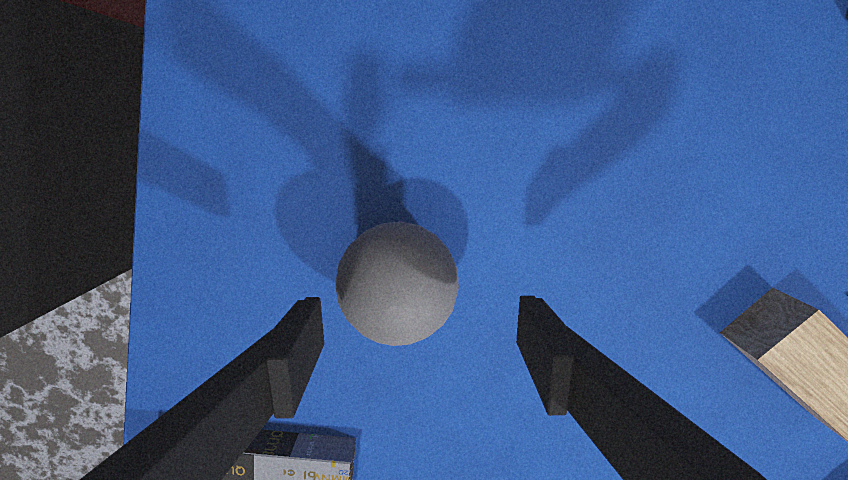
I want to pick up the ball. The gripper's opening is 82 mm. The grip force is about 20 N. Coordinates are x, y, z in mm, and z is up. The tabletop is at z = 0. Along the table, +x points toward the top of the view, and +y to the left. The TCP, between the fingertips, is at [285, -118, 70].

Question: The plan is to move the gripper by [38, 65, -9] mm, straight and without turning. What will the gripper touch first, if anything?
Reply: Nothing
